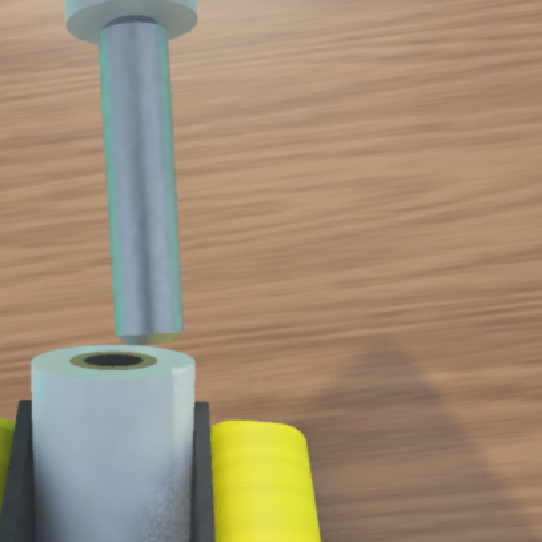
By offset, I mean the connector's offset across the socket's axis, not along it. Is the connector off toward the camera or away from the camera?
toward the camera

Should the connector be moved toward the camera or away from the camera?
away from the camera

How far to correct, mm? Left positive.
2.3 mm

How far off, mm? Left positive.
-2.3 mm

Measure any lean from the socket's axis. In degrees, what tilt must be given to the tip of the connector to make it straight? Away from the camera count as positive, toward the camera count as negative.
+8°

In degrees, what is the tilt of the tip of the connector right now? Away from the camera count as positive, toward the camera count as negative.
-8°

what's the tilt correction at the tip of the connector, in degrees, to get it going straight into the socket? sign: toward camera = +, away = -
-8°

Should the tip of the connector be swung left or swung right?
It should be swung left.

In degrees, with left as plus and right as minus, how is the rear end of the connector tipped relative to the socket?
+4°

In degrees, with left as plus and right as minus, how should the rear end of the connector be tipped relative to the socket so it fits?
-4°
